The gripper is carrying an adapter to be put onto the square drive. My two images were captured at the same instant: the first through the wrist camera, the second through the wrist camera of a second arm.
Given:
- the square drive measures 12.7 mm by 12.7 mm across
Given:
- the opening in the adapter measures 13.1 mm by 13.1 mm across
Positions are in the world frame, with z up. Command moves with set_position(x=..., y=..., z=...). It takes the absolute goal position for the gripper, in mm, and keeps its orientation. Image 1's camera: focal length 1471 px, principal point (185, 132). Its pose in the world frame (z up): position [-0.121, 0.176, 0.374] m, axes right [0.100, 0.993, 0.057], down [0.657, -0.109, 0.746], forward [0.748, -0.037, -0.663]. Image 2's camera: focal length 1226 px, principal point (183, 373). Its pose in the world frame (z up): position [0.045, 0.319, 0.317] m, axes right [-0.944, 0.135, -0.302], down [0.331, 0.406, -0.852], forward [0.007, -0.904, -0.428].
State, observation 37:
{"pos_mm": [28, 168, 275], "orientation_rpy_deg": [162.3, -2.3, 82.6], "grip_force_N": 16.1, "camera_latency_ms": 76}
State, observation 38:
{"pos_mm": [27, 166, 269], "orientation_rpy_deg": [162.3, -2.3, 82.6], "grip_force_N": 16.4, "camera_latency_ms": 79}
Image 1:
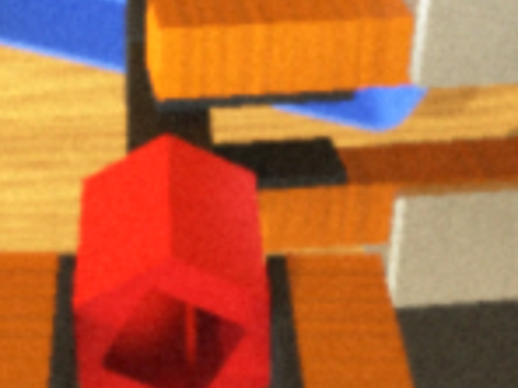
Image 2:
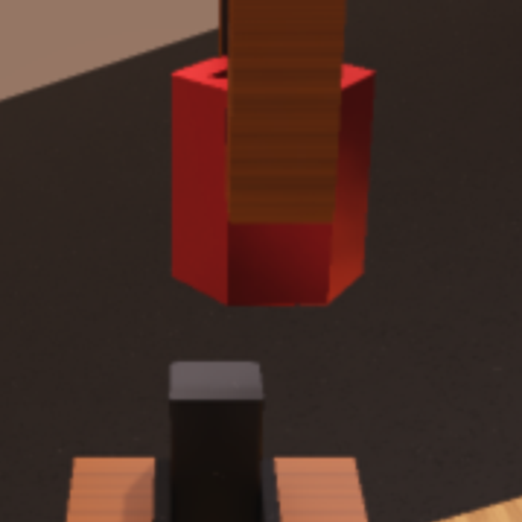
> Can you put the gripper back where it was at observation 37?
set_position(x=28, y=168, z=275)

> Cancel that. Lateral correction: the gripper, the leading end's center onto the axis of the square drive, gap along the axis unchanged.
set_position(x=34, y=165, z=271)

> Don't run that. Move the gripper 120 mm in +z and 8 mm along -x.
set_position(x=19, y=166, z=389)
